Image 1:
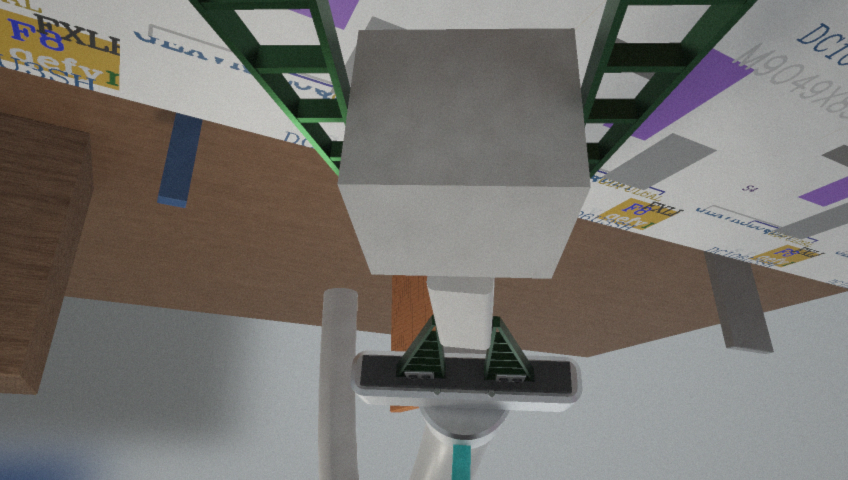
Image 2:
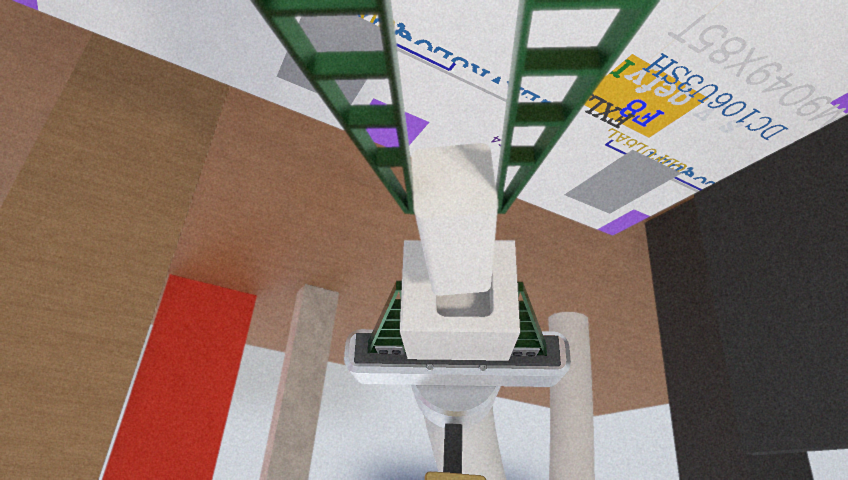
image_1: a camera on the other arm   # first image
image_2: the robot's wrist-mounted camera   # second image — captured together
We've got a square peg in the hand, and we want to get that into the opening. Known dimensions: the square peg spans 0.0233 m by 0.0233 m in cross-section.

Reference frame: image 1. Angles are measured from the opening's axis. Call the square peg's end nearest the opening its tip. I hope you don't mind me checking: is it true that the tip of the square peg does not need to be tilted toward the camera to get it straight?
No
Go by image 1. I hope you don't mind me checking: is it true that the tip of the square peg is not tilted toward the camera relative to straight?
Yes
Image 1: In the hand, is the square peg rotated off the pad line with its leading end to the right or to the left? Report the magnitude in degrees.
left, 2 degrees
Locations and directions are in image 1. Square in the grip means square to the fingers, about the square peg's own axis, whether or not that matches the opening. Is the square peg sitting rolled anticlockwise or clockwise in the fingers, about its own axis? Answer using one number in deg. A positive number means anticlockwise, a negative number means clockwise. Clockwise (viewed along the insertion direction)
5
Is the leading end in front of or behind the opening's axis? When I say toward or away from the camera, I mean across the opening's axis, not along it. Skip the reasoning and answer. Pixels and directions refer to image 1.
in front
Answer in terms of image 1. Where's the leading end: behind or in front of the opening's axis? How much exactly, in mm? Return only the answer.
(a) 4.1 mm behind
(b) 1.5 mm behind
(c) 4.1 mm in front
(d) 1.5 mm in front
d
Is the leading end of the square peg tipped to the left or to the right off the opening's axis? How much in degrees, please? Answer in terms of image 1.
left, 2 degrees
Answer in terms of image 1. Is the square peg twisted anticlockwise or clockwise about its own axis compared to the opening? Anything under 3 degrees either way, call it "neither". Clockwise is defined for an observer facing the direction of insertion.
anticlockwise
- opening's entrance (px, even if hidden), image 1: [454, 219]
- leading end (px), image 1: [462, 262]
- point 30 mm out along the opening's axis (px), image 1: [454, 258]
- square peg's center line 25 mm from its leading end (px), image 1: [464, 289]
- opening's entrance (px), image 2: [464, 289]
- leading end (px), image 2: [459, 265]
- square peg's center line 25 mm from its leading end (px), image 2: [457, 240]
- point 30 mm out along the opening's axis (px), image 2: [466, 262]
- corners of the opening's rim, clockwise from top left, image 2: [436, 263], [491, 263], [493, 316], [435, 316]
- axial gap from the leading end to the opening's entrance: 29.5 mm
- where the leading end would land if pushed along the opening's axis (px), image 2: [458, 292]
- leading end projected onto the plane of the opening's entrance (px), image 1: [463, 223]
